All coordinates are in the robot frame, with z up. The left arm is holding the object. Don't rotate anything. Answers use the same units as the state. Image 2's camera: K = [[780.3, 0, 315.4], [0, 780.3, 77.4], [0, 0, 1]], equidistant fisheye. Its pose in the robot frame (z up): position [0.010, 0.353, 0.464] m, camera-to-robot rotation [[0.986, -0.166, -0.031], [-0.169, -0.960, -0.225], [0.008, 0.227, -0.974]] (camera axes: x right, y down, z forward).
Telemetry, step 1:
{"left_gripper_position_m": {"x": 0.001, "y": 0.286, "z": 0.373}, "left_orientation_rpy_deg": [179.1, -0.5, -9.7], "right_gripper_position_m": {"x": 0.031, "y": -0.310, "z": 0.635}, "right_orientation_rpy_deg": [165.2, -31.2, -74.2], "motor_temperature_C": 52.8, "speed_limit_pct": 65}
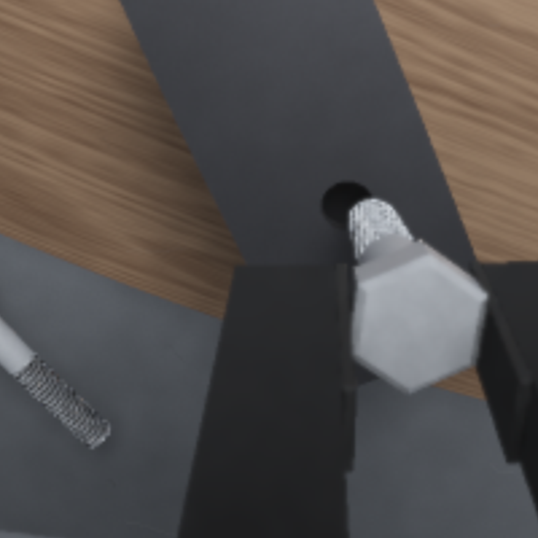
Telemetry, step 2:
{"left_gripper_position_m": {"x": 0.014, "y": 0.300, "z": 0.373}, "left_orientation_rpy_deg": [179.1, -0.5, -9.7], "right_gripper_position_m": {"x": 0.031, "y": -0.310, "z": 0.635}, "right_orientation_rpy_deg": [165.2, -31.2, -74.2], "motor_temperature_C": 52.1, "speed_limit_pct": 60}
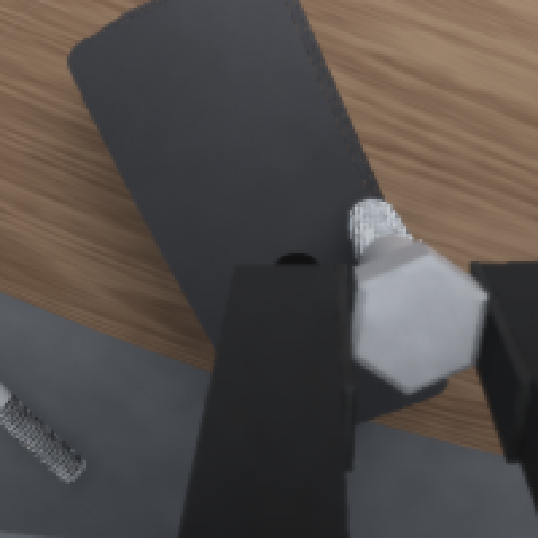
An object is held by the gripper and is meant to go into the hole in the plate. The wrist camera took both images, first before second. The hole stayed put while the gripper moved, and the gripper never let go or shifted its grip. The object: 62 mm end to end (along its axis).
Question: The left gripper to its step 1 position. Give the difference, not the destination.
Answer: {"x": -0.013, "y": -0.014, "z": 0.000}
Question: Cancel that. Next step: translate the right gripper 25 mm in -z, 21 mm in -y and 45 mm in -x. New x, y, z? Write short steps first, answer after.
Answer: Now at {"x": 0.031, "y": -0.310, "z": 0.635}
Move by {"x": -0.045, "y": -0.021, "z": -0.025}
x: 0.031 - 0.045 = -0.014
y: -0.310 - 0.021 = -0.331
z: 0.635 - 0.025 = 0.610
Answer: {"x": -0.014, "y": -0.331, "z": 0.610}
